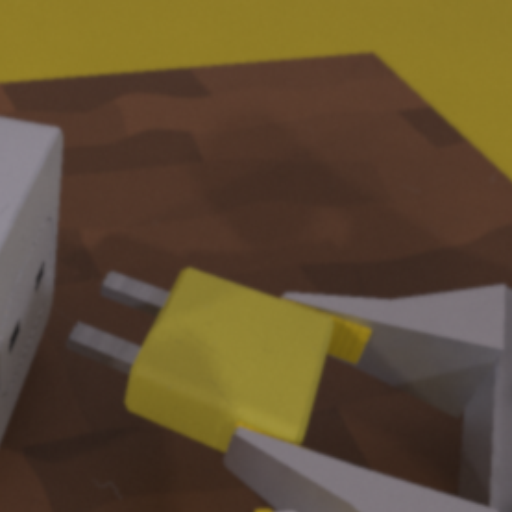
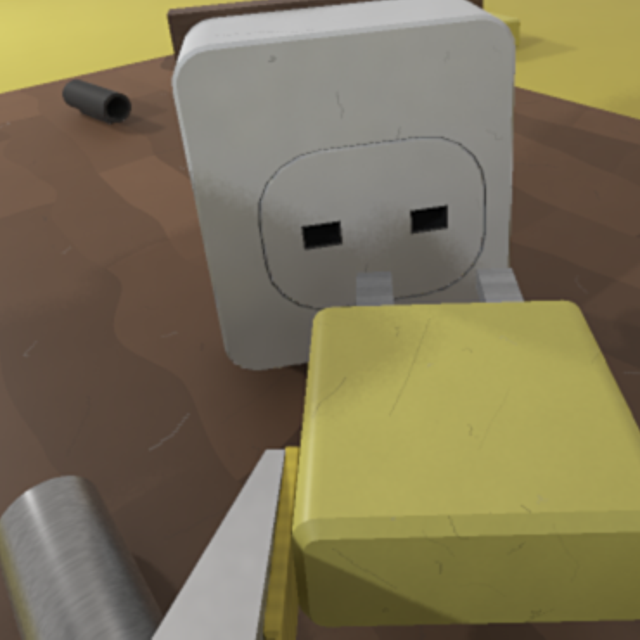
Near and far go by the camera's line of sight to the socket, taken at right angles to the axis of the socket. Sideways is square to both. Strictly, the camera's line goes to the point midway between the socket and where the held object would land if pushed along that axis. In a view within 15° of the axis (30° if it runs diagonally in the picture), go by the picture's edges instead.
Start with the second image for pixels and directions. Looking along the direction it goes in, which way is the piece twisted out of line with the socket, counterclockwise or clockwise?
It's twisted 2° clockwise out of line.
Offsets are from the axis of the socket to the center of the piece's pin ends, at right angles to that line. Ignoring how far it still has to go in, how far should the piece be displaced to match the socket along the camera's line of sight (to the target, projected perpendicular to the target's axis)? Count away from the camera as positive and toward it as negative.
-5.9 mm
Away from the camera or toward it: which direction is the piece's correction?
Toward the camera.
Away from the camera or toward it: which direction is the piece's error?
Away from the camera.
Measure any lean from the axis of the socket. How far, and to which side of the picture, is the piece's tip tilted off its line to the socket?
9° to the right
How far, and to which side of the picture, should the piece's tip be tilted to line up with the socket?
9° to the left
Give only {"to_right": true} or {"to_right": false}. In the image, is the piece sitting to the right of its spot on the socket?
{"to_right": true}
